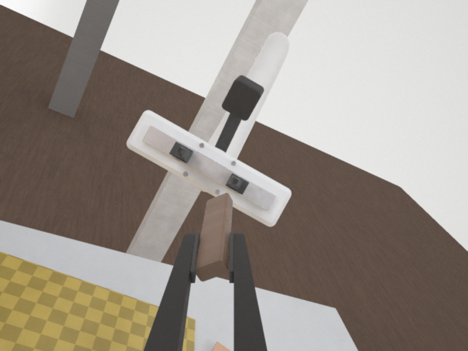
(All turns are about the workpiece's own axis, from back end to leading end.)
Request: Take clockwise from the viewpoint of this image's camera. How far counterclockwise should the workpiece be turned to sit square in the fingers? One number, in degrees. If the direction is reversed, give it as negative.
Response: -26
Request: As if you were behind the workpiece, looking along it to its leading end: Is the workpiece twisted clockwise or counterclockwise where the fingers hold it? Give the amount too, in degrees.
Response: Counterclockwise, 26 deg
